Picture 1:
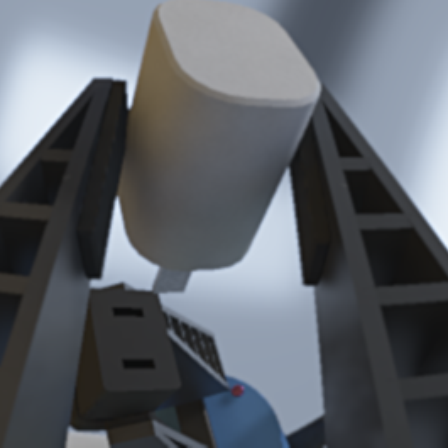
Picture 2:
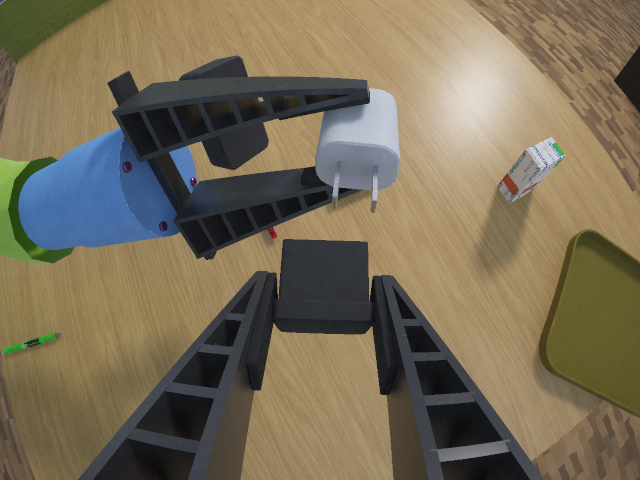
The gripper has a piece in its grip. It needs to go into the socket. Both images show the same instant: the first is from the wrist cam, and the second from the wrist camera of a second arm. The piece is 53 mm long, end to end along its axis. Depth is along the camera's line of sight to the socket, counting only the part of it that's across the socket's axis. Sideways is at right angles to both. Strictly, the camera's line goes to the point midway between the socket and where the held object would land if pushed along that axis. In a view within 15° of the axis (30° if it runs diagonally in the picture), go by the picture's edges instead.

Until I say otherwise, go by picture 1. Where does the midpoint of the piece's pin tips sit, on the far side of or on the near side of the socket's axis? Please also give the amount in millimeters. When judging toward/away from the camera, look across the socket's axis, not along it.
8.2 mm to the far side

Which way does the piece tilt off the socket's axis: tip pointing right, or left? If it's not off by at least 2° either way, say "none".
Right

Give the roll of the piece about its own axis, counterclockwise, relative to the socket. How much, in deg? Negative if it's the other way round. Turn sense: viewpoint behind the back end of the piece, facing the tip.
-1

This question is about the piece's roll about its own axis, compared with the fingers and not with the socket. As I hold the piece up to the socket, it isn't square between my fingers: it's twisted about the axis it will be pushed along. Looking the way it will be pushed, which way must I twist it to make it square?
Clockwise

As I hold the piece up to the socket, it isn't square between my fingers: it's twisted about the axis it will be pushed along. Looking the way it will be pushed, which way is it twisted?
Counterclockwise

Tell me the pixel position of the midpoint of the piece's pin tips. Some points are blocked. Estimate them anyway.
(161,266)

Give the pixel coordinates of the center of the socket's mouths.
(133,337)

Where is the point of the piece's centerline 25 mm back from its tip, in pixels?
(190,178)

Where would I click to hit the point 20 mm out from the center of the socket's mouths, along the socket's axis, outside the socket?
(168,290)

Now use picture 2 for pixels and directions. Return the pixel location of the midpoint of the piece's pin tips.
(354,205)

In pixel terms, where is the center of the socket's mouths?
(325,251)

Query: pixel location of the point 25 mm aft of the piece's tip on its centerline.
(357,153)

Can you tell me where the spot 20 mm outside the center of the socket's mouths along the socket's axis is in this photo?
(326,195)

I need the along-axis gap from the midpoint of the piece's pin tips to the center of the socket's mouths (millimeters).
15.2

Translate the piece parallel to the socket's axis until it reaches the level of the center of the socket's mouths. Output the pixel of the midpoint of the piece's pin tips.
(354,249)

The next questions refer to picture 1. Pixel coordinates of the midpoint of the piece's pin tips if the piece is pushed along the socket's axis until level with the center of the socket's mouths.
(135,302)

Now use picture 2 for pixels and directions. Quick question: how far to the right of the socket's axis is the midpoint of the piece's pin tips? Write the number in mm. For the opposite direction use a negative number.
9.0

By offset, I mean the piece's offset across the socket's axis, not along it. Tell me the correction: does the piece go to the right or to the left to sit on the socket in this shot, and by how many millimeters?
To the left, 9.0 millimeters
